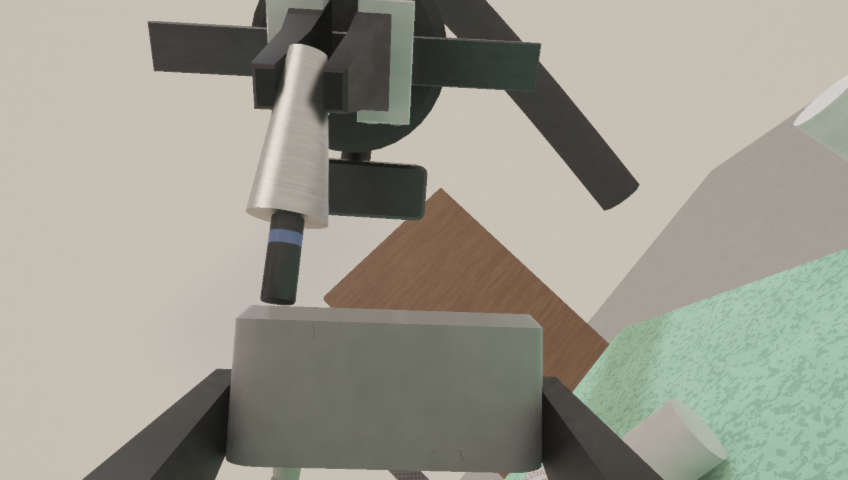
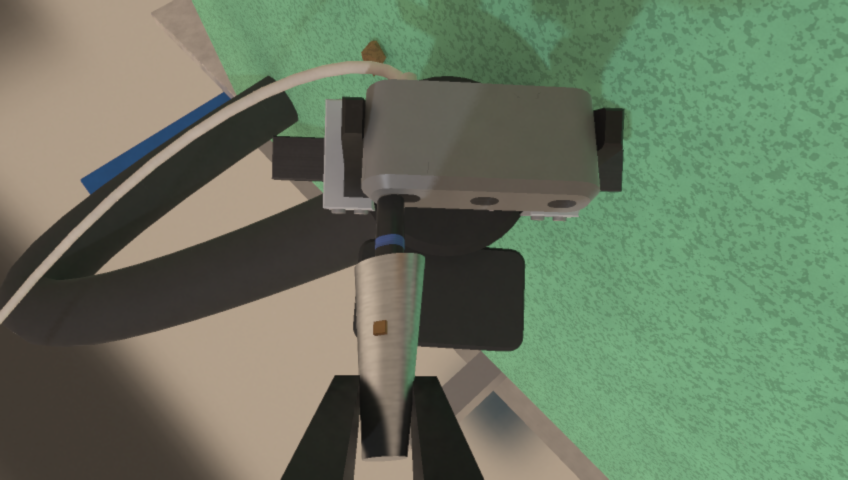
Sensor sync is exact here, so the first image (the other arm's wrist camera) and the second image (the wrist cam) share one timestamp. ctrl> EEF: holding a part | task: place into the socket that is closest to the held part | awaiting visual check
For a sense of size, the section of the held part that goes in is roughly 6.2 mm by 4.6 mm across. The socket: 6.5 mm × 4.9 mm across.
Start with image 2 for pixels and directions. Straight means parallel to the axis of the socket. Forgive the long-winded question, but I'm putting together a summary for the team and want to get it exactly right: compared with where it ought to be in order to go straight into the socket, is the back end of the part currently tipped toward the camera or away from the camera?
Toward
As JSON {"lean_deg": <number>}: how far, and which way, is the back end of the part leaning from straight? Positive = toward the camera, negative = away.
{"lean_deg": 14}
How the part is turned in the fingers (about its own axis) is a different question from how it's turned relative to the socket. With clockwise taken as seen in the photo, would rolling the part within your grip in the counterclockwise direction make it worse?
Yes
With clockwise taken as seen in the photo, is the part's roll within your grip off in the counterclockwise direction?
Yes
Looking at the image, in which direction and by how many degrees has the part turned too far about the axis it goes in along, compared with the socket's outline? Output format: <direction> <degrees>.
counterclockwise 24
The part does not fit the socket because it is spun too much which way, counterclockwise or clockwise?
counterclockwise
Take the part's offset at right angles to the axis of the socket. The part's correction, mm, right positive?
3.4 mm
